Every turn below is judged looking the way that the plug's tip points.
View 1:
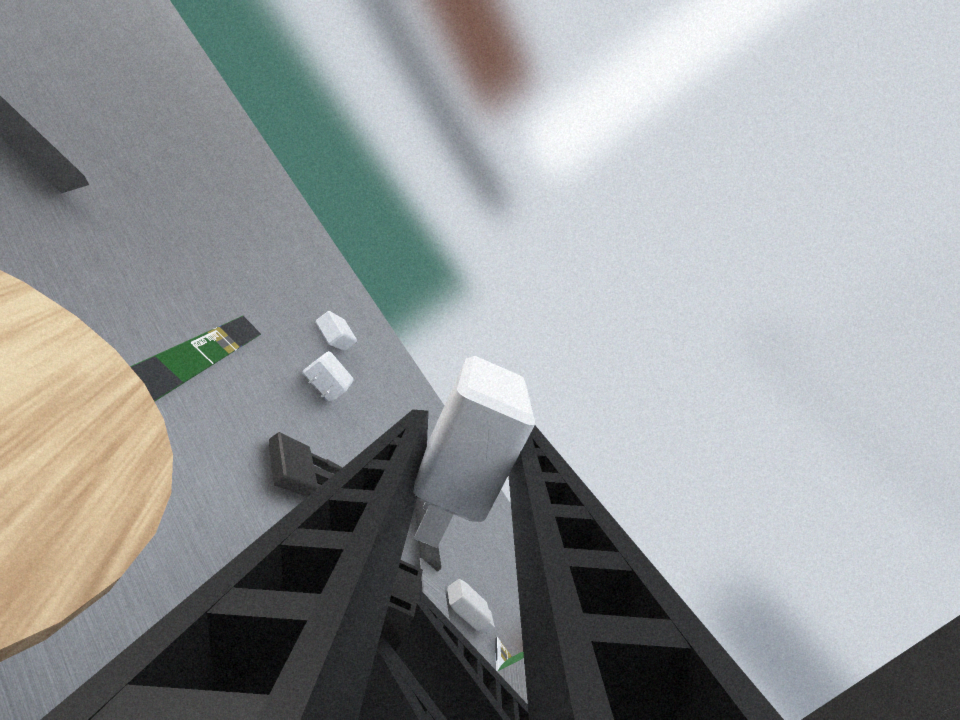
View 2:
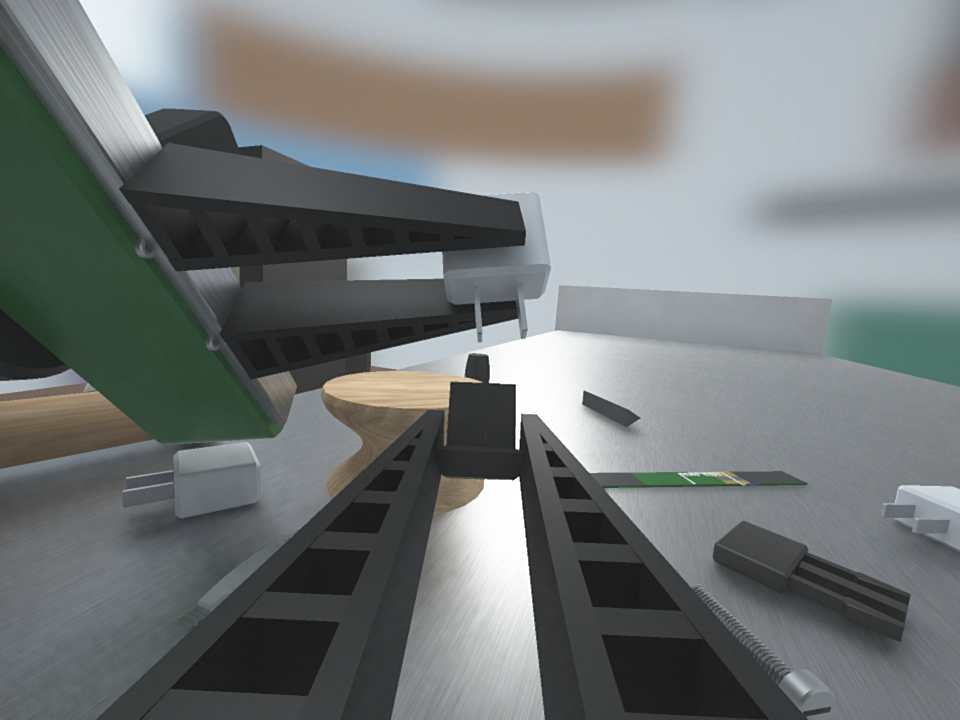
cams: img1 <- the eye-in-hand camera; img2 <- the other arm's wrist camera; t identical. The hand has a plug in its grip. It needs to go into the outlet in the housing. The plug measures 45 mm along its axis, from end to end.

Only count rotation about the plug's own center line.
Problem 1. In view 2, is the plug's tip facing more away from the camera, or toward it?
toward

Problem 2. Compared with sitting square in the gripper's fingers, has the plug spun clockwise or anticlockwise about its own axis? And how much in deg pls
1.3° clockwise
